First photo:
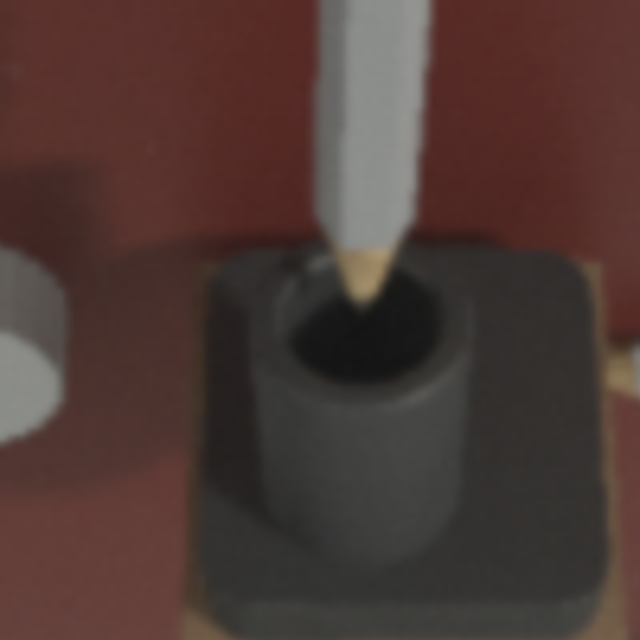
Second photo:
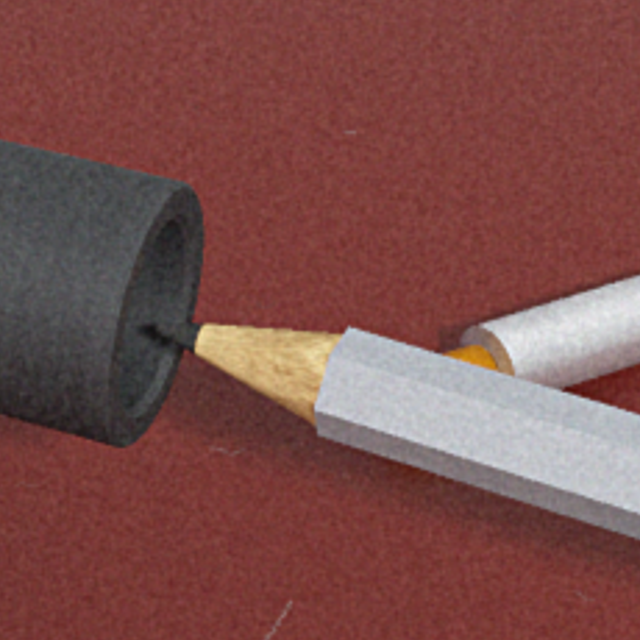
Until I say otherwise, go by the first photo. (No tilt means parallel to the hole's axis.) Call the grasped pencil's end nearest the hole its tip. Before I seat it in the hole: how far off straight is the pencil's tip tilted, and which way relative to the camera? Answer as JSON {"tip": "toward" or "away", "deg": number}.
{"tip": "toward", "deg": 2}

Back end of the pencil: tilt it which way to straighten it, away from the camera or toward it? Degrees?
Toward the camera, 2°

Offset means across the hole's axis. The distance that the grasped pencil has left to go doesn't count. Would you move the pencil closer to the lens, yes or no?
Yes

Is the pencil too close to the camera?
No.

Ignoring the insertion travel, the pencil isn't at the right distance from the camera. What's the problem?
It's too far from the camera.

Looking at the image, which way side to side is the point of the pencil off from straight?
Left
